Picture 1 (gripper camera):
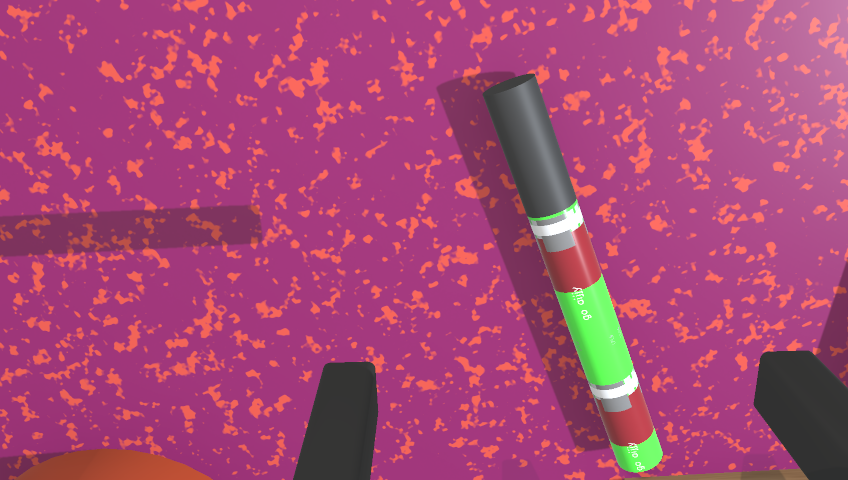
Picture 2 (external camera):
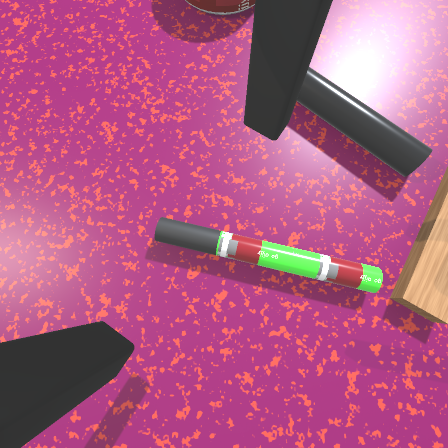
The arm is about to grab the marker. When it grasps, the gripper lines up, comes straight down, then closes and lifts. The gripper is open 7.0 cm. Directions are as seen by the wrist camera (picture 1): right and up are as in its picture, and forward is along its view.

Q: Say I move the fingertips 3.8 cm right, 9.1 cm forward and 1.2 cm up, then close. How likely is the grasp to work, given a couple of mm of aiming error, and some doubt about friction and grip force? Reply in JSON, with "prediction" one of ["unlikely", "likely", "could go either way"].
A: {"prediction": "unlikely"}

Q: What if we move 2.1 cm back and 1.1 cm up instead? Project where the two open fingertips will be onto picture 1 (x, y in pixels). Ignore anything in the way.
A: (369, 343) and (813, 331)

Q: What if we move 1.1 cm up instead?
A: (377, 326) and (753, 316)

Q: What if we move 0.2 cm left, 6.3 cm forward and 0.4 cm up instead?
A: (383, 326) and (639, 319)

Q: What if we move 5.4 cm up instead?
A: (377, 99) and (753, 86)

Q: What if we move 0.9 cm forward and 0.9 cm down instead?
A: (378, 422) and (730, 413)

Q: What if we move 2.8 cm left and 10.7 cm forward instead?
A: (316, 321) and (524, 316)
